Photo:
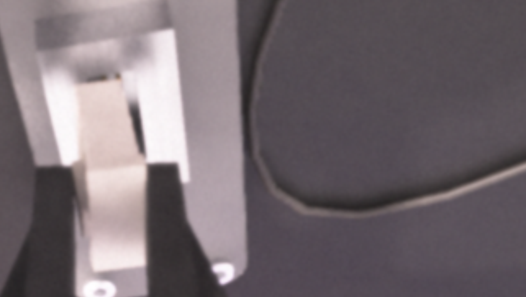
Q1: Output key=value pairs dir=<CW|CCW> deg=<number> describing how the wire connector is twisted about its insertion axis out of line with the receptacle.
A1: dir=CW deg=6.5

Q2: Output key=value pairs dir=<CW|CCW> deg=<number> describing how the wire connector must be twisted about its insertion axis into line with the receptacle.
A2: dir=CCW deg=6.5

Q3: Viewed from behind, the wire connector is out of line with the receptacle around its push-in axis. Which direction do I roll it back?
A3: Counterclockwise

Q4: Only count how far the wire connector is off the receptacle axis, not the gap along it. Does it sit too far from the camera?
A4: No.

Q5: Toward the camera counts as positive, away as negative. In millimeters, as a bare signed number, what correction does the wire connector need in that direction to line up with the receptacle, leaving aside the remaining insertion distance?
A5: -1.1

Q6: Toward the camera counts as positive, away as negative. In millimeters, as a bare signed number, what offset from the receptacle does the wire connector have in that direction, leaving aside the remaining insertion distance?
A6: 1.1

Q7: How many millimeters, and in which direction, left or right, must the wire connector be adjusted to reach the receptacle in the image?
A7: 2.8 mm, right

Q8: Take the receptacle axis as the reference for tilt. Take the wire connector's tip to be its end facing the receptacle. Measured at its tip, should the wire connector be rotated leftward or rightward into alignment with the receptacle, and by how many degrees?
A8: Rightward, 3.8°

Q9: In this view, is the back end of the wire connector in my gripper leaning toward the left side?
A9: No

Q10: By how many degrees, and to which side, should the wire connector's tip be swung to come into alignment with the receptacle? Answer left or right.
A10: 3.8 degrees, right
